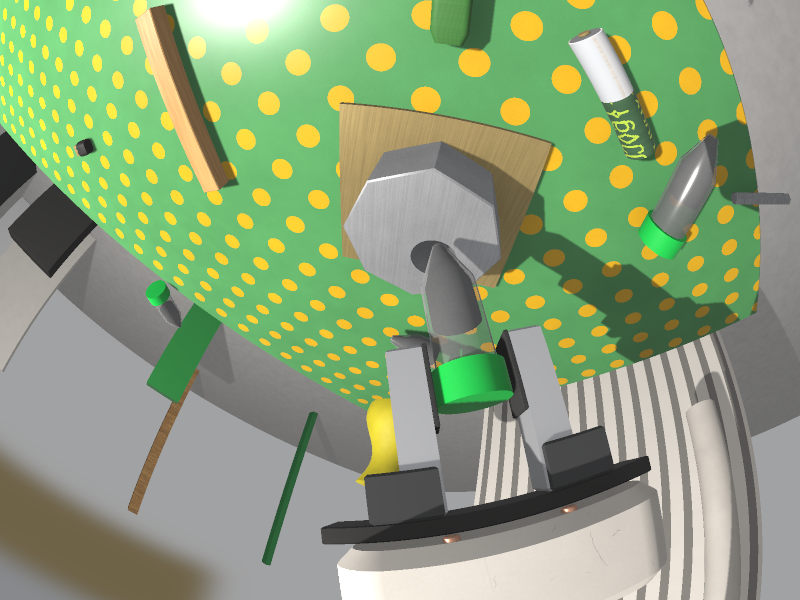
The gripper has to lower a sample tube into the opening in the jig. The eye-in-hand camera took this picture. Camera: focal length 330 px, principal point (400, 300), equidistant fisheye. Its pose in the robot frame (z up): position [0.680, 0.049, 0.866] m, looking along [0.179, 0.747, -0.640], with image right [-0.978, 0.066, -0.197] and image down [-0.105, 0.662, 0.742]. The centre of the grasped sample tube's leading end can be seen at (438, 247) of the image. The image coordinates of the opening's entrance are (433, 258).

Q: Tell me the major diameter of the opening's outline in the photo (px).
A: 46 px
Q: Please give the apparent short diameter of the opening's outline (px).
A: 34 px
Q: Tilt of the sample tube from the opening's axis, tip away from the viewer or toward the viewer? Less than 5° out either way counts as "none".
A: toward
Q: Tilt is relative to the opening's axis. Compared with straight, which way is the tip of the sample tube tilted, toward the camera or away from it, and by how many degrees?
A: Toward the camera, 8°
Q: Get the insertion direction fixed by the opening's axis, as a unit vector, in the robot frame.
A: [0.00, 0.00, -1.00]
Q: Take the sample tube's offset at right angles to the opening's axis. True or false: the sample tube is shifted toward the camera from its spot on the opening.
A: True
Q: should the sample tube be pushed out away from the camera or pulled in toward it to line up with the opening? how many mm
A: pushed out away from the camera, 17 mm
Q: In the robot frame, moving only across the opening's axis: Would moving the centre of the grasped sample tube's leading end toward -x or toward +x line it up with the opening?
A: +x
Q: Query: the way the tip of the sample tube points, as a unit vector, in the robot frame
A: [0.30, -0.17, -0.94]
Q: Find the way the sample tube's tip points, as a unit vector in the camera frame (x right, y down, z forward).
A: [-0.12, -0.84, 0.53]
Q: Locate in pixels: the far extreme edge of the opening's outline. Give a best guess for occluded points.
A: (430, 275)
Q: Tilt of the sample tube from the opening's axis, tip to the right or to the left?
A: left
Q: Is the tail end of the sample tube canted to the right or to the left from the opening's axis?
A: right
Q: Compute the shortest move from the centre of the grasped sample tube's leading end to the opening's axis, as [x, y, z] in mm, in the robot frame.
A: [3.5, 16.8, 0.0]
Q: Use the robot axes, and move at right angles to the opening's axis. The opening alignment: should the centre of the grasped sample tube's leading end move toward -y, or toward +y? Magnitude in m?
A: +y, 0.017 m
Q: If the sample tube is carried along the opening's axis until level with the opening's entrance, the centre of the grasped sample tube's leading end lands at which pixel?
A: (440, 234)
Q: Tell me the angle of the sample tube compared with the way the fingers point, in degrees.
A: 0°
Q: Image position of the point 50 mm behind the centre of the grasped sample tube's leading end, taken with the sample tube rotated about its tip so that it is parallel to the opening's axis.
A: (422, 333)
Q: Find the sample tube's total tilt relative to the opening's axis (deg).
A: 20°
